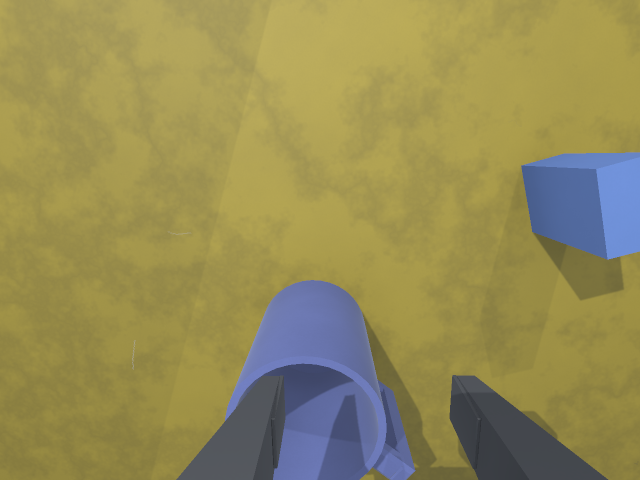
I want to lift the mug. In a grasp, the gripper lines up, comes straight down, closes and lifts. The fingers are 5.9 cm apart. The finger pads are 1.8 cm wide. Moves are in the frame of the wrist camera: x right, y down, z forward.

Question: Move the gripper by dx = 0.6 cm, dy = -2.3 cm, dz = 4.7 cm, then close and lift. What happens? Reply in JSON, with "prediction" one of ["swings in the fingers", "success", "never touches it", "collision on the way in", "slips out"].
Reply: {"prediction": "collision on the way in"}

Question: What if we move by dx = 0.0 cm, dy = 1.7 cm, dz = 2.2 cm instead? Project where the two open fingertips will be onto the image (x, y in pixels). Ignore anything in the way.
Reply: (289, 415) and (432, 415)

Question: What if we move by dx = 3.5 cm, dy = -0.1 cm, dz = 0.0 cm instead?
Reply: (382, 395) and (548, 395)
